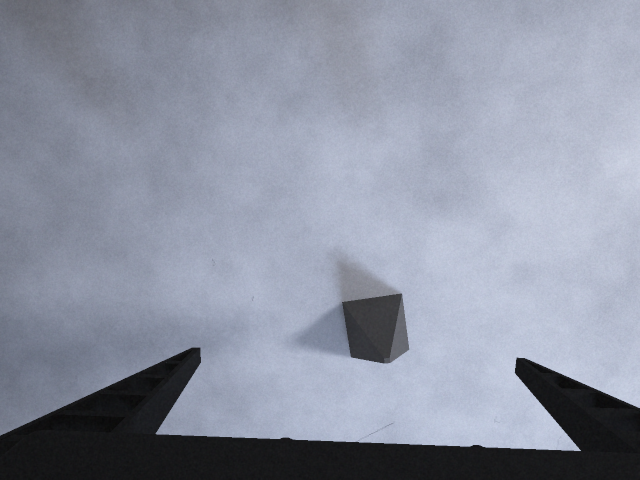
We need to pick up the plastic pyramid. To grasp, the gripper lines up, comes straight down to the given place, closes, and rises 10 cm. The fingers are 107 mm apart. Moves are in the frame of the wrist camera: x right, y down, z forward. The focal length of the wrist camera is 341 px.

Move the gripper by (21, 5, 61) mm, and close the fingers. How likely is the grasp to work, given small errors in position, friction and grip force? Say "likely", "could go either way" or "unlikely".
likely

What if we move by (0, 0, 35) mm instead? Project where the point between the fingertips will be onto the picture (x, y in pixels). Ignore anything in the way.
(347, 332)

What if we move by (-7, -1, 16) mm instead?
(334, 343)
